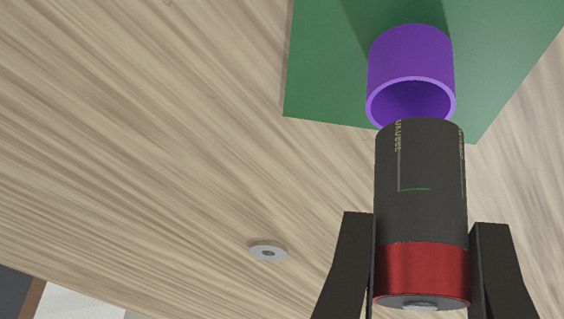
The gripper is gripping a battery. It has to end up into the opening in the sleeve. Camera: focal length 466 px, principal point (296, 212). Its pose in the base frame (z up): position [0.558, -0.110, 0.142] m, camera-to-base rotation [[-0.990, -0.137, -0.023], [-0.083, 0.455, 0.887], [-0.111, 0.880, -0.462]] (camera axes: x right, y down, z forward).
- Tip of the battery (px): (418, 138)
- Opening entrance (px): (409, 108)
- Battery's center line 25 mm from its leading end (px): (419, 216)
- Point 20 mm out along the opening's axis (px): (409, 154)
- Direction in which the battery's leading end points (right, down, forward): [0.08, -0.94, 0.34]
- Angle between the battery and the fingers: 11.1°
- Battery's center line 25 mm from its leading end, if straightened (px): (419, 211)
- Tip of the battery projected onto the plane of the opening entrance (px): (417, 79)
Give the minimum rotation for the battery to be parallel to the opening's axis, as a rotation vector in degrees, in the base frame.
[8, 2, 0]
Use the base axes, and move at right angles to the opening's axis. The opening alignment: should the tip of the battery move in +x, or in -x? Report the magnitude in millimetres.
1.7 mm -x
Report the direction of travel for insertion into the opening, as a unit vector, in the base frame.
[0.00, 0.00, -1.00]
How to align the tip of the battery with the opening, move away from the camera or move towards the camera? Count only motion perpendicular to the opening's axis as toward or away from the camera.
Away
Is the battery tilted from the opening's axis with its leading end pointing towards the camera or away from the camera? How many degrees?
7.9° towards
